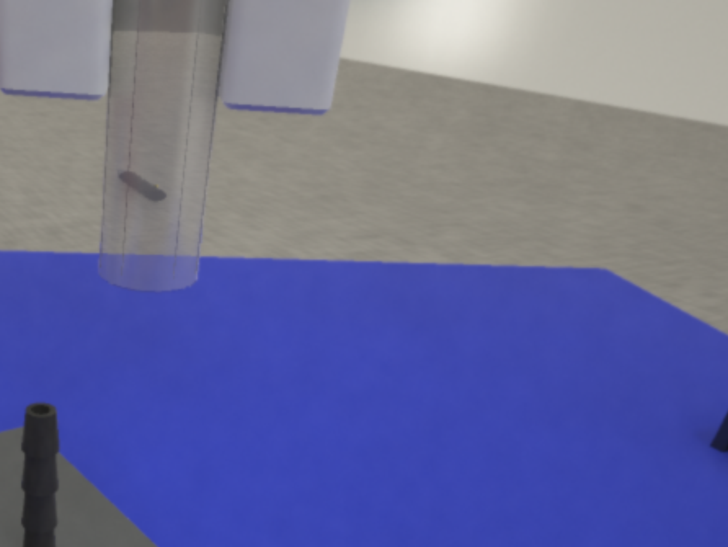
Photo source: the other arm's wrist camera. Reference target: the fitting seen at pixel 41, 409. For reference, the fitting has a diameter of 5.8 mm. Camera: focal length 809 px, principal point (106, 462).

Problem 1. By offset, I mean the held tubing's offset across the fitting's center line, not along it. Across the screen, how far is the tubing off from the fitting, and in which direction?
13 mm to the right

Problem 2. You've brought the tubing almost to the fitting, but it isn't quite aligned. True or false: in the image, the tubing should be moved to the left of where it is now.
True

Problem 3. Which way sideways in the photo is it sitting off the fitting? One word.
right

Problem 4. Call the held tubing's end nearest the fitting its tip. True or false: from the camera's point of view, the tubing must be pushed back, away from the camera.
True

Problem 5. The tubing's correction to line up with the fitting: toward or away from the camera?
Away

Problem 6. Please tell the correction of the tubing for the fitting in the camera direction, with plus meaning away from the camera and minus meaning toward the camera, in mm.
+11 mm
